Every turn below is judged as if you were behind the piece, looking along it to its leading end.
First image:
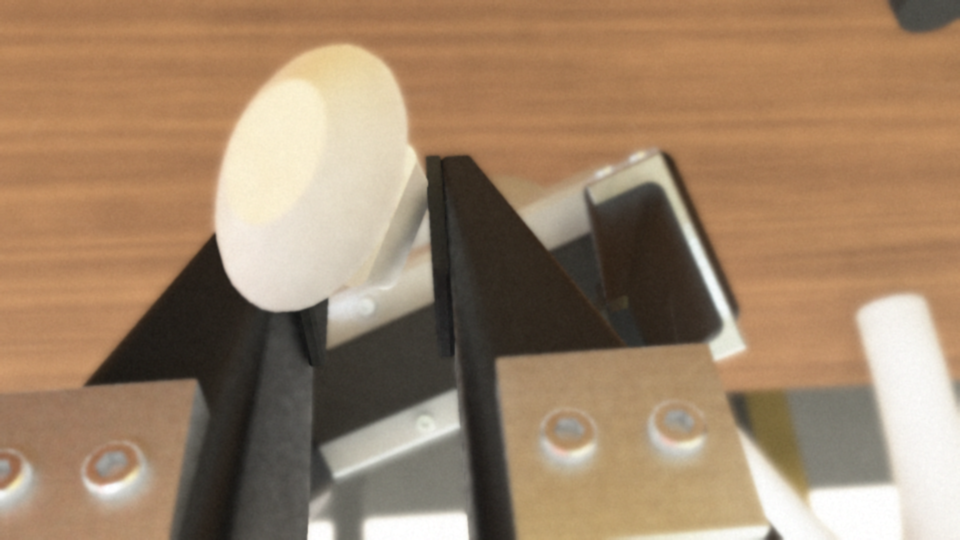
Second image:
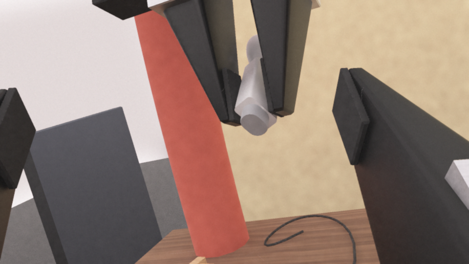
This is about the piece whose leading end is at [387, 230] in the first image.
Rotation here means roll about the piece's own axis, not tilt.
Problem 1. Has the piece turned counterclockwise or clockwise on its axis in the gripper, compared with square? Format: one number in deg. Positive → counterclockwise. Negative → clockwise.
-26
